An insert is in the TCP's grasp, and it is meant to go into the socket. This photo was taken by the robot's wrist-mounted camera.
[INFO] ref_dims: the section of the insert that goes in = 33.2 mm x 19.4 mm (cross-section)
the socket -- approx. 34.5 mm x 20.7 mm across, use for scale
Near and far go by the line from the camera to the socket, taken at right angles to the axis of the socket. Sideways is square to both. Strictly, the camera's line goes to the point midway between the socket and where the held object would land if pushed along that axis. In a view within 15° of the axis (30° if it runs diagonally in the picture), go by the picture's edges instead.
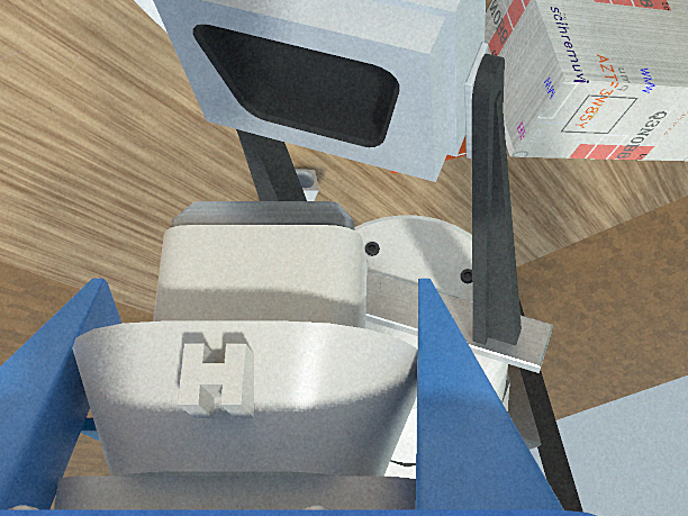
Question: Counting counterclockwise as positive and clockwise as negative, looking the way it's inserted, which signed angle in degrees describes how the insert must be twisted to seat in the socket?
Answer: 3.2°
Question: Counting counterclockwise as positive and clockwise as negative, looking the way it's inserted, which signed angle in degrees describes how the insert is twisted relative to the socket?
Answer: -3.2°
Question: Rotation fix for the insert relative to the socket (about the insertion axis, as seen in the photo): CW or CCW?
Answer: CCW
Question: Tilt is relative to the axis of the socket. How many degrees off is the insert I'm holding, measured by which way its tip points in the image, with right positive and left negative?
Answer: -19.6°
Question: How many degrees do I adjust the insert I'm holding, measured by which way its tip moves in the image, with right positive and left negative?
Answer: 19.6°
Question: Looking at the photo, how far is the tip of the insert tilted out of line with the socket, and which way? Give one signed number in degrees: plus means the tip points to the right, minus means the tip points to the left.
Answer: -19.6°
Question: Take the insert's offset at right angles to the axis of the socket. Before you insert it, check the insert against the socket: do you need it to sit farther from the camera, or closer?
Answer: Closer
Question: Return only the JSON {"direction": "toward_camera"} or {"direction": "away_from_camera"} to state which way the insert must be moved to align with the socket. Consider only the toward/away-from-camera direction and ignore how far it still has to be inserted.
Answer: {"direction": "toward_camera"}
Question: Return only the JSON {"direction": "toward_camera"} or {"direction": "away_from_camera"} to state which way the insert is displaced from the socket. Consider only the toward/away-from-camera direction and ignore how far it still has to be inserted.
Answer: {"direction": "away_from_camera"}
